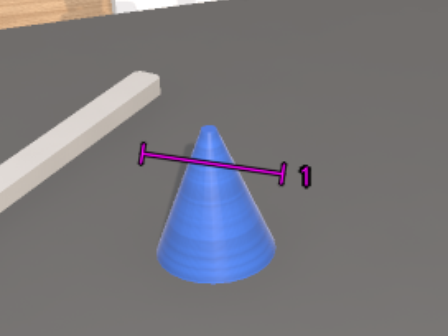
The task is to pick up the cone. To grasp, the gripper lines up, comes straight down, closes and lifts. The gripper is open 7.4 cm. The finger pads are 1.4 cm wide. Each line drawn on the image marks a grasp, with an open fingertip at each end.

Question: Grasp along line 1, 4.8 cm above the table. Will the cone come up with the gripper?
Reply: Yes.
